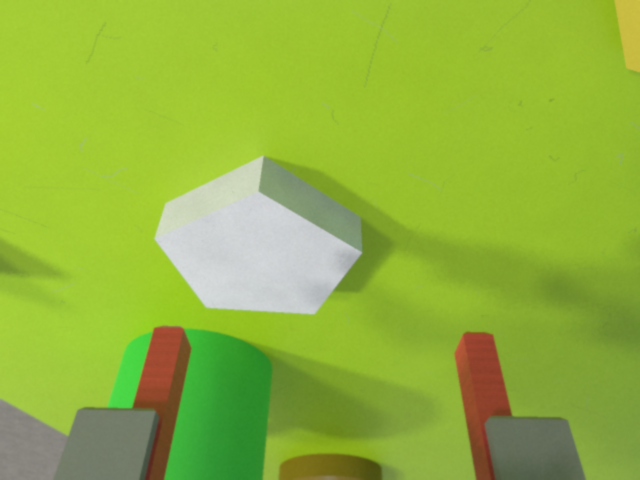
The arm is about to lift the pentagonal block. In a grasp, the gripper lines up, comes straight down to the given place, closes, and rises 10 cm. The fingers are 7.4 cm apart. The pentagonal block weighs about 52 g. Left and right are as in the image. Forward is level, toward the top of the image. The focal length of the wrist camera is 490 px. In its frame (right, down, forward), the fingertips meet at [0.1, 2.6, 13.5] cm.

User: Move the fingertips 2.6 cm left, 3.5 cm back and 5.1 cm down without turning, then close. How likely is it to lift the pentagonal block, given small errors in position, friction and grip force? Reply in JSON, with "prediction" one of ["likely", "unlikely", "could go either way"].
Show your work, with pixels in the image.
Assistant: Open fingertips: [165, 264] and [351, 267]
Their height above the table: 0.7 cm
Way in: clear.
The fingers overlap it by 1.0 cm from their tips.
Width at the pads: 5.8 cm
Once gripped, the pads press on it about 20° from head-on.
Weight: about 52 g
Center of mass: [262, 248], 1.3 cm horizontally from the middle of where it's gripped
The pads can hold that.
Answer: {"prediction": "likely"}
